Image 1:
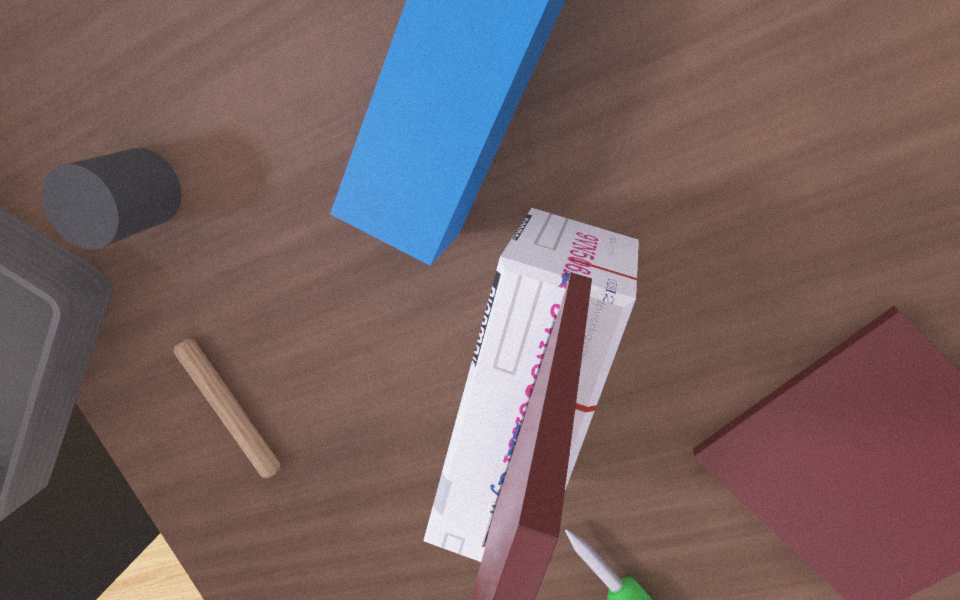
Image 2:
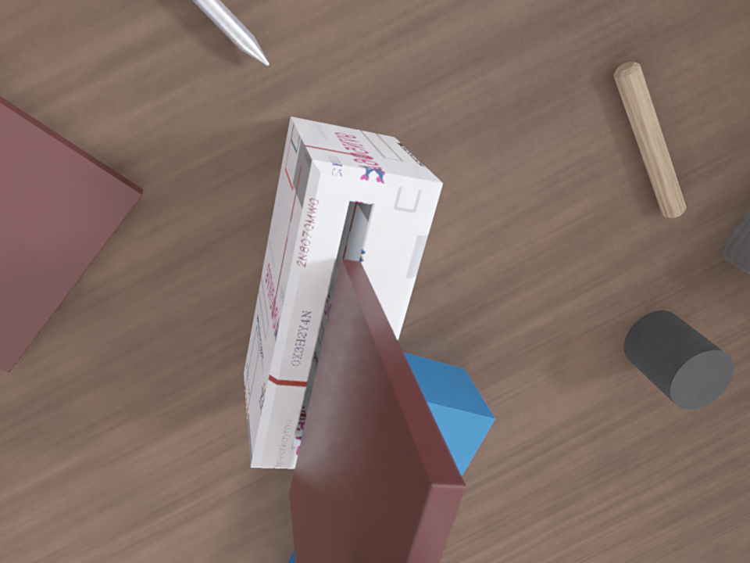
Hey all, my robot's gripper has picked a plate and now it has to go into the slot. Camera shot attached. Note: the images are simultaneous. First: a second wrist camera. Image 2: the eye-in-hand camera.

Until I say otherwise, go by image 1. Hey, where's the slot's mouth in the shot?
[527, 444]
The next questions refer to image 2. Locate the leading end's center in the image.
[322, 385]
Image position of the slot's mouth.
[329, 336]
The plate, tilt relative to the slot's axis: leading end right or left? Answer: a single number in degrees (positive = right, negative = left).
1
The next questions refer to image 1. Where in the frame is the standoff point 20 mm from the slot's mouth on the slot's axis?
[512, 496]
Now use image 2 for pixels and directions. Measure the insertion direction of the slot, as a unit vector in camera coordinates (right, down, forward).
[-0.22, -0.43, 0.87]
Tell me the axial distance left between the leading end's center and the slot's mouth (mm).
2
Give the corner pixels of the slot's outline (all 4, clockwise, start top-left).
[349, 201], [373, 205], [313, 448], [292, 447]
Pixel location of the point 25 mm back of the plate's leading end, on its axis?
[336, 450]
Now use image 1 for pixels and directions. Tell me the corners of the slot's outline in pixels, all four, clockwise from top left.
[556, 315], [580, 323], [502, 553], [482, 546]
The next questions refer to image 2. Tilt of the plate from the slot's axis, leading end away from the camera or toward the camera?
Away
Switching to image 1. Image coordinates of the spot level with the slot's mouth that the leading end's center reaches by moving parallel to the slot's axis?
[540, 400]
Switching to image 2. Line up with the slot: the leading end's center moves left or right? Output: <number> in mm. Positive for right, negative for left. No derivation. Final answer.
5
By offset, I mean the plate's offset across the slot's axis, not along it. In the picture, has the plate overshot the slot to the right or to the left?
It has overshot to the left.
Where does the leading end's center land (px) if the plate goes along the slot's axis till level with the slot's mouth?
[320, 380]
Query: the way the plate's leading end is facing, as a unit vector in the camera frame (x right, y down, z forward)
[-0.19, -0.39, 0.90]
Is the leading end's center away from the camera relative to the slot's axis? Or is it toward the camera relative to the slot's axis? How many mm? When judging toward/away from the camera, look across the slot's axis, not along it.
12 mm away
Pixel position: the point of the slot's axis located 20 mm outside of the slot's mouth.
[344, 383]
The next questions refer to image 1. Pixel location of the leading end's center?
[538, 405]
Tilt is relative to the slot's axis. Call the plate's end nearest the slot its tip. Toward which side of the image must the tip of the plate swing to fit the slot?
Right
